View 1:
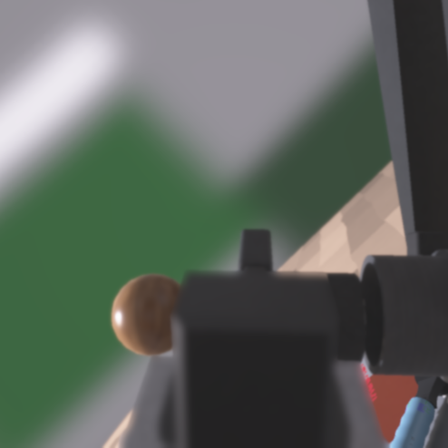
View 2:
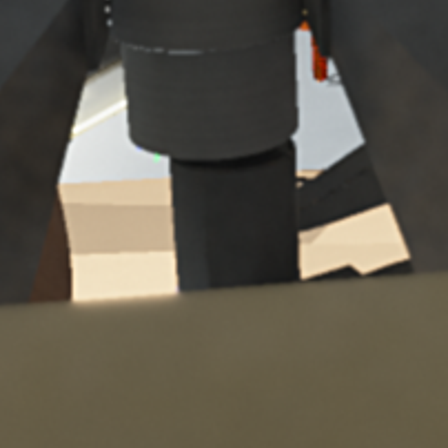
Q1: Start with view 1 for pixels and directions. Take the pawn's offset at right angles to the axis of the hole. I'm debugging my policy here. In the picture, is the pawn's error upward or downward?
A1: Downward
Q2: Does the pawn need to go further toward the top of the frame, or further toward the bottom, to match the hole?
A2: Further toward the top
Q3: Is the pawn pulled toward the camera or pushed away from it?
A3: pulled
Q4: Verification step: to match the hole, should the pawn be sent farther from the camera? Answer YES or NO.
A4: YES
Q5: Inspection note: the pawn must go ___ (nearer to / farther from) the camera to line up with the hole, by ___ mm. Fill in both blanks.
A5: Farther from, 2.8 mm
